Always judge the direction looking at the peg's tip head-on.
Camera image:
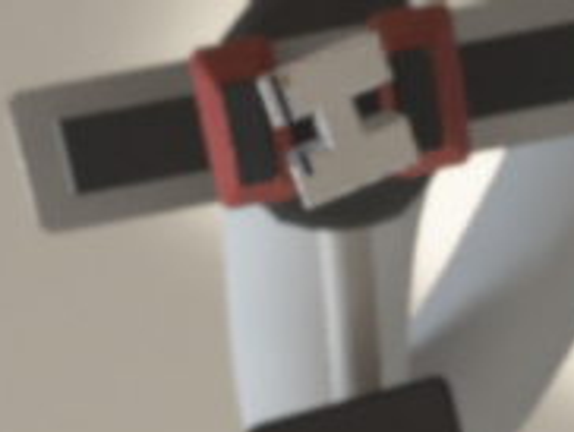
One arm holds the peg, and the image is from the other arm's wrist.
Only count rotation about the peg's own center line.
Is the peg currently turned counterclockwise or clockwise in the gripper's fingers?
Counterclockwise
